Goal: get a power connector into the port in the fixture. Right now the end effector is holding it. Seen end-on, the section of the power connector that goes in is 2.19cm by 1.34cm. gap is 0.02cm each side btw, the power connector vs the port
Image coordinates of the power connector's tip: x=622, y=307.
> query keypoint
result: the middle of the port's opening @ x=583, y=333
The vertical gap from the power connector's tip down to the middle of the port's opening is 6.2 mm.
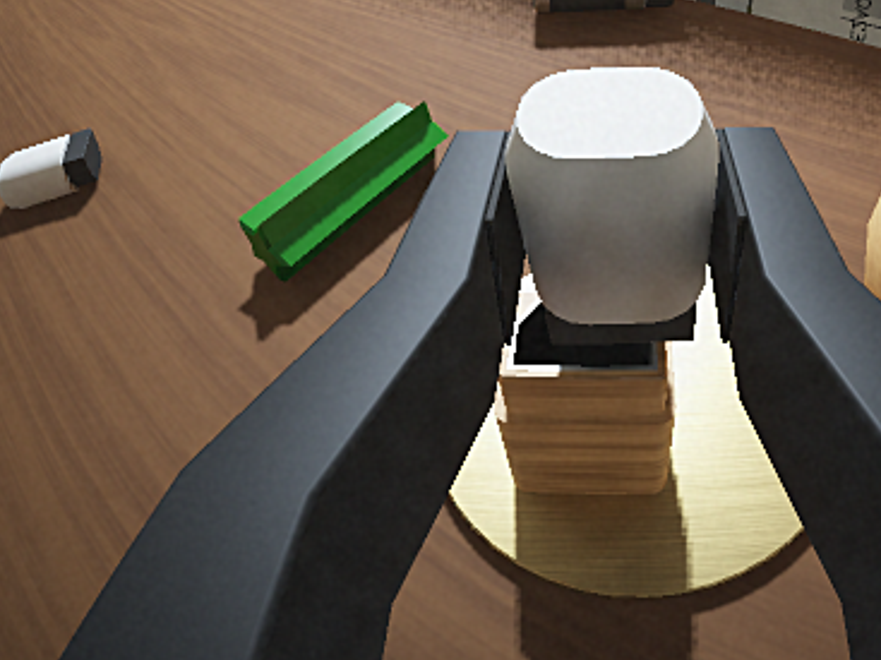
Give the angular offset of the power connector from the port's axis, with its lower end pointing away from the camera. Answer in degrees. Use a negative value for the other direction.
9
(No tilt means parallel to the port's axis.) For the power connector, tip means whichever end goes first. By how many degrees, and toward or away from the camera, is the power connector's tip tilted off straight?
9 degrees, away from the camera.
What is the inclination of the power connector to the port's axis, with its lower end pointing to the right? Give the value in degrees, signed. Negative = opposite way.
2
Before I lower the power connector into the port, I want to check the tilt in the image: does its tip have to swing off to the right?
No
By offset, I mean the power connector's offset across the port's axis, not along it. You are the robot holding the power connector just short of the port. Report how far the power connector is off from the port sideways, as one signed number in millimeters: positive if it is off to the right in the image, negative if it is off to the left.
+6.4 mm
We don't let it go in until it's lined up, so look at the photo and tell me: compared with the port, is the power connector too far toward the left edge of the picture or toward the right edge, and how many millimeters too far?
Toward the right edge, 6.4 mm
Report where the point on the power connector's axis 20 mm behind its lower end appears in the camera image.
x=617, y=233
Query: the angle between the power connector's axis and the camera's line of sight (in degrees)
31
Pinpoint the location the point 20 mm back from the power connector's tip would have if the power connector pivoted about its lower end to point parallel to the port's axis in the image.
x=622, y=216
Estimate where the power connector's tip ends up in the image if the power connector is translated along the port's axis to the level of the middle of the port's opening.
x=622, y=331
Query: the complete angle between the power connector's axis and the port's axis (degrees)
10
